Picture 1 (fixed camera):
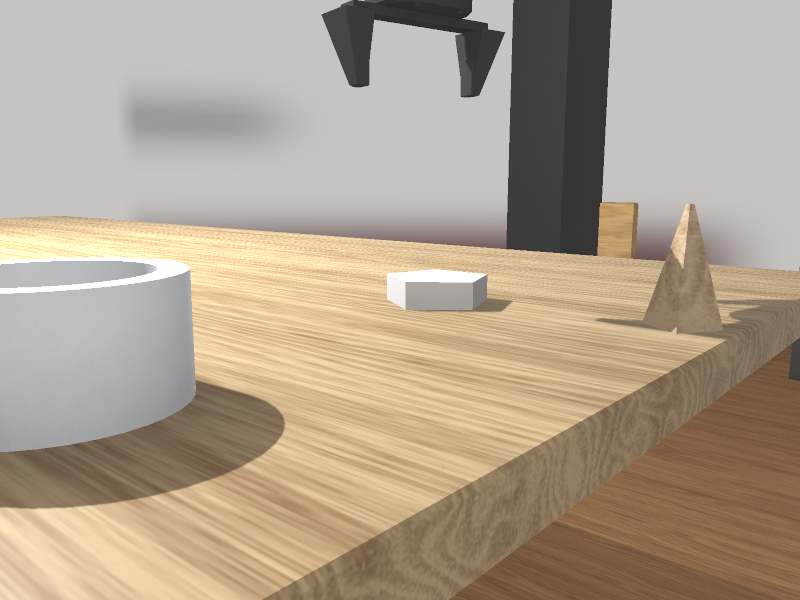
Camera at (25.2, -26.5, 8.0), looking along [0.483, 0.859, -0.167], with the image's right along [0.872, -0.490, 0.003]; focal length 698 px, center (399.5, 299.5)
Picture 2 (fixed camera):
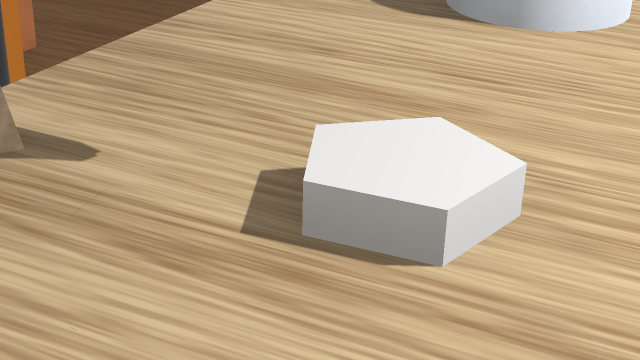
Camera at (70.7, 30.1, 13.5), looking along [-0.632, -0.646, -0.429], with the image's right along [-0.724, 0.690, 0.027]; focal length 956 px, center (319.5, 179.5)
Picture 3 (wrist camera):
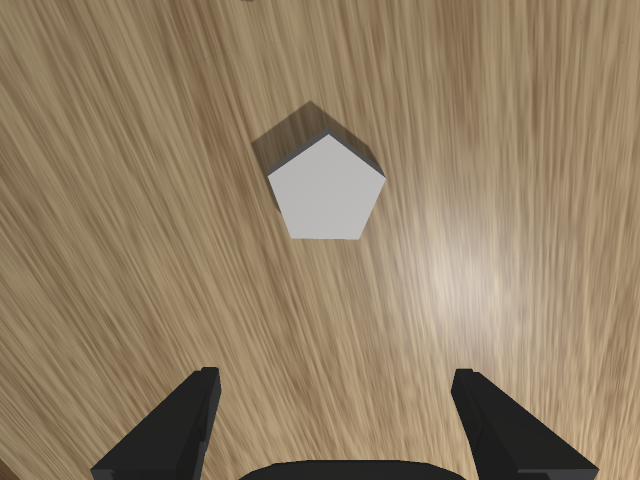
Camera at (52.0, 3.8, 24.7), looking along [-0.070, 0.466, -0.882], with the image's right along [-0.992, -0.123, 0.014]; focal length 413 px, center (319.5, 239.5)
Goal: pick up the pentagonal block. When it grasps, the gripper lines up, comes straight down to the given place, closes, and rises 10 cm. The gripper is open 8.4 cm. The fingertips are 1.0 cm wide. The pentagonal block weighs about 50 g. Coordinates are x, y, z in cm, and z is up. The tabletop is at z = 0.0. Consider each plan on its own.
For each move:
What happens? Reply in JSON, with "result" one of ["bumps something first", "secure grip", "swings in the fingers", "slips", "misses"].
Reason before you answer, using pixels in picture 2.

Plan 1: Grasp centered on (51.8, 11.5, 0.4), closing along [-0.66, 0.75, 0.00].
Open fingertips: (202, 187) and (472, 204)
Their height above the table: 0.4 cm
Way in: a finger hits the pentagonal block at (495, 173).
Answer: {"result": "bumps something first"}

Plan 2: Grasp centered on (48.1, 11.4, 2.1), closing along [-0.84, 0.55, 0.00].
Open fingertips: (290, 121) and (537, 110)
Their height above the table: 2.1 cm
Way in: clear.
Between the pads: nothing. They close 0.3 cm short of it.
Answer: {"result": "misses"}
